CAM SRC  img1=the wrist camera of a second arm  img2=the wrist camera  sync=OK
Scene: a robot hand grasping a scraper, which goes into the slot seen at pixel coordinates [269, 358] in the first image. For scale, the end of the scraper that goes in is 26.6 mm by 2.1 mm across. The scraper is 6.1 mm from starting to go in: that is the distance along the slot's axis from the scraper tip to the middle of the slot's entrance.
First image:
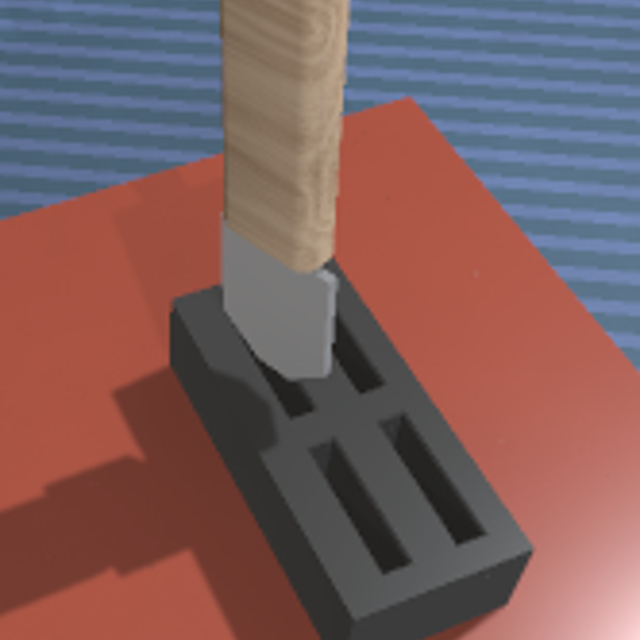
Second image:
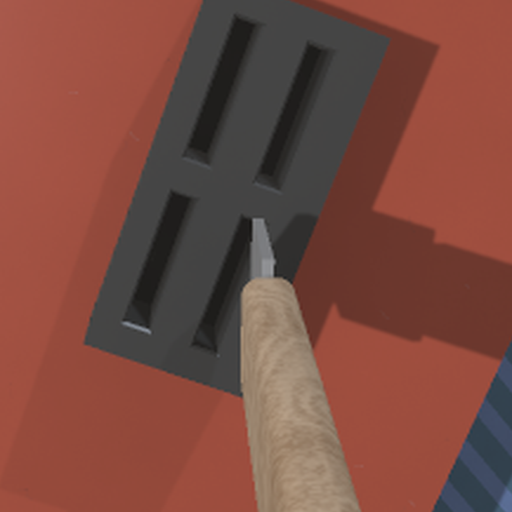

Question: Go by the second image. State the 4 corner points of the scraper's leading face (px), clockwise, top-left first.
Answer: (251, 251), (256, 251), (255, 288), (250, 288)
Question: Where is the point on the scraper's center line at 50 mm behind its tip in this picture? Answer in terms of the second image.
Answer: (274, 371)
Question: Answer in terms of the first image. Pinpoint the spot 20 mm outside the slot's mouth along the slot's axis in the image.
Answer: (276, 294)
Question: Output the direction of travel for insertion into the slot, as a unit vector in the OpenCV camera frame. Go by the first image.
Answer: [0.02, 0.58, 0.81]
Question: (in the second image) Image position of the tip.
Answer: (253, 269)
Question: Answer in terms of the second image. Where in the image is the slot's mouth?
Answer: (229, 286)
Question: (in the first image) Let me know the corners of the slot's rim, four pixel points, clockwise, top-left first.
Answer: (226, 311), (249, 303), (314, 408), (290, 417)
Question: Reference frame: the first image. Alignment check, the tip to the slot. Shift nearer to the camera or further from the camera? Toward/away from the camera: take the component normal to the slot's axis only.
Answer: further
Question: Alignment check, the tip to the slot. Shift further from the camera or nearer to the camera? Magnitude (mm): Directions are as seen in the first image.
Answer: further, 6.8 mm
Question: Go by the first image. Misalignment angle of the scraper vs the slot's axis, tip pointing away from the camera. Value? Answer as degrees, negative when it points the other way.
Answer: -3
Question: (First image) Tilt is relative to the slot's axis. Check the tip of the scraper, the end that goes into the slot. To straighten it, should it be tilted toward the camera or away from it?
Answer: Away from it
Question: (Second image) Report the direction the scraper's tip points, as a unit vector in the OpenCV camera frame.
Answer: [0.00, -0.33, 0.94]
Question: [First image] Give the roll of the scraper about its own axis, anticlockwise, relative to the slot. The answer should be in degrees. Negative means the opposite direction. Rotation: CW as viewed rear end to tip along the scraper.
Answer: 20
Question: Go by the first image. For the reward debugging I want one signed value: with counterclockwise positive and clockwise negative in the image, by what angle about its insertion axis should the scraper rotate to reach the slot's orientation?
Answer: -20°
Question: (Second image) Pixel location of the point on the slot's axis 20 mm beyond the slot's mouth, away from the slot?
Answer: (235, 313)
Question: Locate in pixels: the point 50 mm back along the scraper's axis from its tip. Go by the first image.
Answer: (279, 169)
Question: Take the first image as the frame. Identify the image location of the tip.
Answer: (274, 366)
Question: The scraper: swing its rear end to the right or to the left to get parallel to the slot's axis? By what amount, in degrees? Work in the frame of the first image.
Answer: right, 4°
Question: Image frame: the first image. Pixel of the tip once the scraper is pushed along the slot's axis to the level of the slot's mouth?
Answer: (272, 385)
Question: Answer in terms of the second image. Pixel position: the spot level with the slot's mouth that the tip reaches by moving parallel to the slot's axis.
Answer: (251, 262)
